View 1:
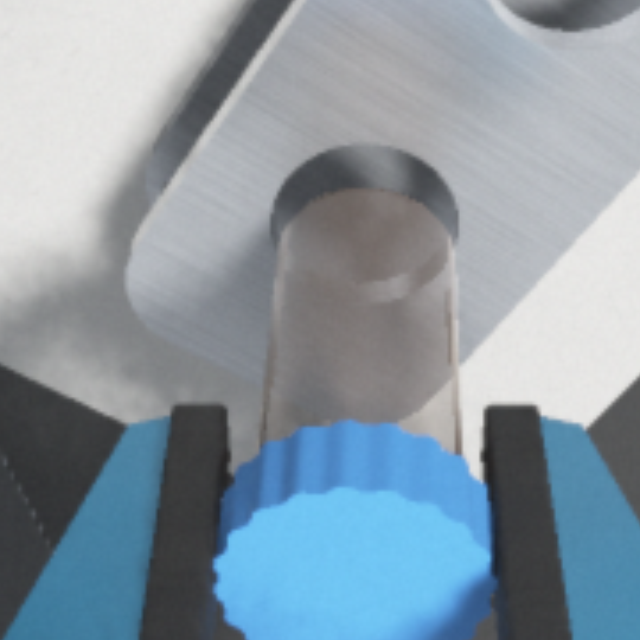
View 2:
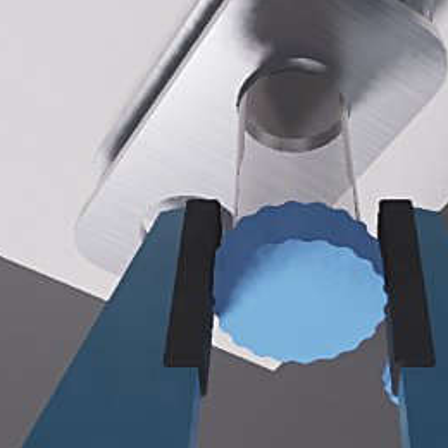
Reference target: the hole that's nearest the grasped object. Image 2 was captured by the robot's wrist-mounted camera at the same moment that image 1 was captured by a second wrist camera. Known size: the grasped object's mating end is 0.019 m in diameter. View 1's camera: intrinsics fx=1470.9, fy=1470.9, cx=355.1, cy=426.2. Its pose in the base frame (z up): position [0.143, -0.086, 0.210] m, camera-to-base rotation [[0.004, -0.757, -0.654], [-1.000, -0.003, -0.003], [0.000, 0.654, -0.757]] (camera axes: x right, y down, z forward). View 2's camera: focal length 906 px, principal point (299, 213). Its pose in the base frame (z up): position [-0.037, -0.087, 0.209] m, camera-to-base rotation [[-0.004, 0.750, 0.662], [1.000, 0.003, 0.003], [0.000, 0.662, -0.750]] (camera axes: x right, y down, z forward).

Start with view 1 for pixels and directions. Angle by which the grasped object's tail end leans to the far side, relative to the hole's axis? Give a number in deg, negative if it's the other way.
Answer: +2

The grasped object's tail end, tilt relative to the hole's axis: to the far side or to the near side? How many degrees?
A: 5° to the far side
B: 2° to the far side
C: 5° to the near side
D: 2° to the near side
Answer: B

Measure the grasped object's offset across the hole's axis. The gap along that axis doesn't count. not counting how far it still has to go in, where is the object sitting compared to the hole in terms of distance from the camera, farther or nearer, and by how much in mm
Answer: farther, 1.4 mm

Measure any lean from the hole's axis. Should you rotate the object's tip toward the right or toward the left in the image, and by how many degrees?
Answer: Toward the left, 2°

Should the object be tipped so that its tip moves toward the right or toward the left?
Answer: Its tip should move toward the left.

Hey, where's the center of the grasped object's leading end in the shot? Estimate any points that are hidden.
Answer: (366, 257)

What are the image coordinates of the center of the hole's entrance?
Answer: (364, 227)

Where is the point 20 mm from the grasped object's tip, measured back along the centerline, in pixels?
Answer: (361, 379)

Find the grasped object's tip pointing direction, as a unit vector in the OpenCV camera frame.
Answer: [0.03, -0.68, 0.74]

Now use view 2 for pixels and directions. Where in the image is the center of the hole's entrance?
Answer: (293, 107)

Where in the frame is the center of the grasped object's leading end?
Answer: (292, 113)

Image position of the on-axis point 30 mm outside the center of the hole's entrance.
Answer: (293, 218)

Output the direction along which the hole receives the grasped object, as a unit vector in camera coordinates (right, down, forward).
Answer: [0.00, -0.66, 0.75]

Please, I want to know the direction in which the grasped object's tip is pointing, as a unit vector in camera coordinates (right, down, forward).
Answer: [-0.03, -0.64, 0.77]

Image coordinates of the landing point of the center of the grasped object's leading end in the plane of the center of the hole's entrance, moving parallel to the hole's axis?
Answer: (292, 100)

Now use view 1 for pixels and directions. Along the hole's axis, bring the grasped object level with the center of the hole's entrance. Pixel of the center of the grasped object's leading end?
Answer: (366, 237)
